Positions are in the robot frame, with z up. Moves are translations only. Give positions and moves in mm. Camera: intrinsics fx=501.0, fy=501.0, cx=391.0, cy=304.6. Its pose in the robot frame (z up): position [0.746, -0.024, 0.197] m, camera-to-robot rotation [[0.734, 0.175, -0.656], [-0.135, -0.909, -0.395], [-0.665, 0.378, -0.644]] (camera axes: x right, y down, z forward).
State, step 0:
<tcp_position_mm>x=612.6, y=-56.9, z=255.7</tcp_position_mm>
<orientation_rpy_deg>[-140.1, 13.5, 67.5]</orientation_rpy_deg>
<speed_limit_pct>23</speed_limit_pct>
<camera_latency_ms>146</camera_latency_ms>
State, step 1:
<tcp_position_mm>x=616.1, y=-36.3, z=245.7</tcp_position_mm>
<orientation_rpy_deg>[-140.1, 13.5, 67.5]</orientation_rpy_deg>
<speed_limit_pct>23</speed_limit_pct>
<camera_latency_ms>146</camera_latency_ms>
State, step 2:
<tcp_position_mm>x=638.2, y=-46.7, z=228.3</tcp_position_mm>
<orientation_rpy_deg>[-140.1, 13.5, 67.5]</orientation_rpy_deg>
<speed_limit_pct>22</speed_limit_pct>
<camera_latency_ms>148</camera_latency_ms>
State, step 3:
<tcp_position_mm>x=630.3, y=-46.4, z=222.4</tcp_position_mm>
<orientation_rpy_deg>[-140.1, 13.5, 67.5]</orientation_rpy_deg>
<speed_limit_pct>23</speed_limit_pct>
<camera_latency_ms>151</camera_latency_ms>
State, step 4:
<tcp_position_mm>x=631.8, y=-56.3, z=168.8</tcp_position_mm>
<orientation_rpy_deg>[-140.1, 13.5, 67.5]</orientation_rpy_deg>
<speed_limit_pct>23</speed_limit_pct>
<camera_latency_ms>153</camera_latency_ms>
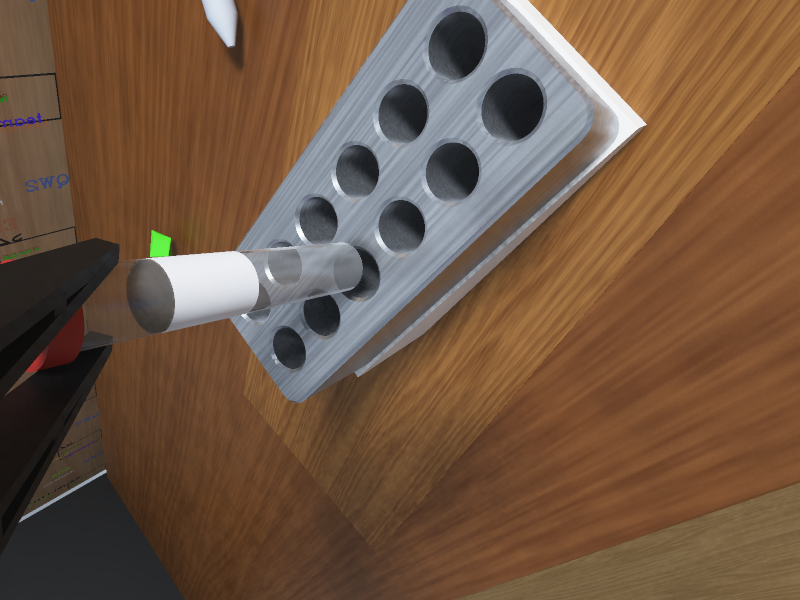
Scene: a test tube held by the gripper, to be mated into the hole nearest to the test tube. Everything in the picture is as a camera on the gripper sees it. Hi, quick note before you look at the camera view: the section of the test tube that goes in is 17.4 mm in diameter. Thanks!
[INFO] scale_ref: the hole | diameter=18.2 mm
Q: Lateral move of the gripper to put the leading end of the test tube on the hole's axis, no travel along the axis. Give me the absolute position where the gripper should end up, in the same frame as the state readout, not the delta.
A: x=634.0, y=-59.6, z=169.0
